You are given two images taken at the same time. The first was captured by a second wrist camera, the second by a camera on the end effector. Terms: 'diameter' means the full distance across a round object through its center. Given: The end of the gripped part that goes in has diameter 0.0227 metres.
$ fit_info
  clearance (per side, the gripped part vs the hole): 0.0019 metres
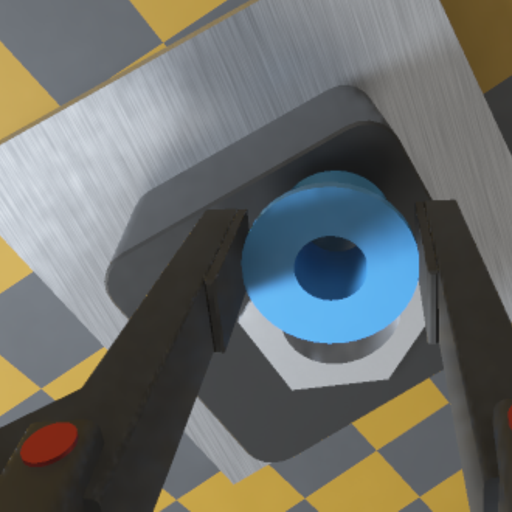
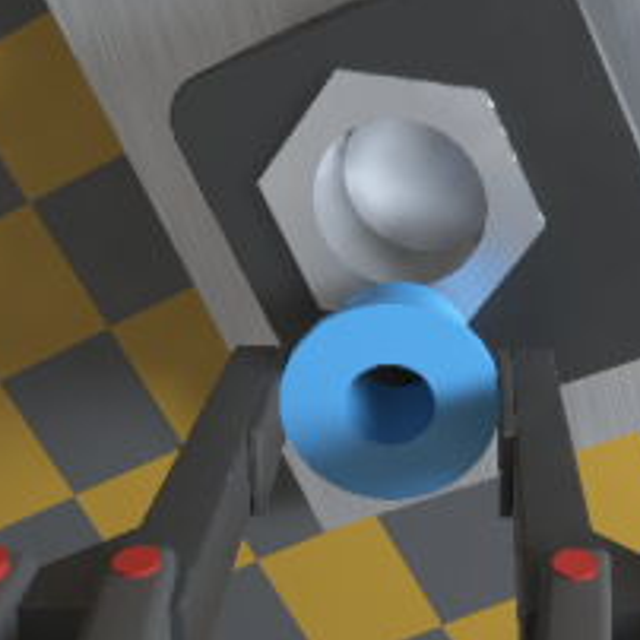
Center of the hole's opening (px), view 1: [342, 312]
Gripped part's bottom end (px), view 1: [336, 223]
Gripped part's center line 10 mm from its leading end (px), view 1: [333, 248]
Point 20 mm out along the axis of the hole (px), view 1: [357, 376]
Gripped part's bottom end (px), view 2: [398, 349]
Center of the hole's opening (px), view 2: [399, 204]
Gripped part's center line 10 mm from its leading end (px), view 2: [393, 380]
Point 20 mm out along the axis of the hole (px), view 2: [363, 250]
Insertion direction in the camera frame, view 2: [0.14, -0.30, 0.95]
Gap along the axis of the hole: 2 mm
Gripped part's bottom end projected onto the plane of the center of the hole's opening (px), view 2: [401, 344]
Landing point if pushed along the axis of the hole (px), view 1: [334, 218]
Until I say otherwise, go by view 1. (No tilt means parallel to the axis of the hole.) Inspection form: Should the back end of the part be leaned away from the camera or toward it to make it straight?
The back end should be leaned 2° away from the camera.
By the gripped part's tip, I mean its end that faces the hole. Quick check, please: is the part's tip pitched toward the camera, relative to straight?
No
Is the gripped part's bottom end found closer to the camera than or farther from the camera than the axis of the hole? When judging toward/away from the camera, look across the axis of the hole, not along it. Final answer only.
Closer
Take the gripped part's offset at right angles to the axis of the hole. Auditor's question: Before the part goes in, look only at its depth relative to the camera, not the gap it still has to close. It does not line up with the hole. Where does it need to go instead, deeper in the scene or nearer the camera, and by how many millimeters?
Deeper in the scene, 23 mm
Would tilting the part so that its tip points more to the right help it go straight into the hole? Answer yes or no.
no
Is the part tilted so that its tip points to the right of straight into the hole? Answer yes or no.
yes
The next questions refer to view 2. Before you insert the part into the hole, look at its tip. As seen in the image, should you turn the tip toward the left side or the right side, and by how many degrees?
The right side, 10 degrees
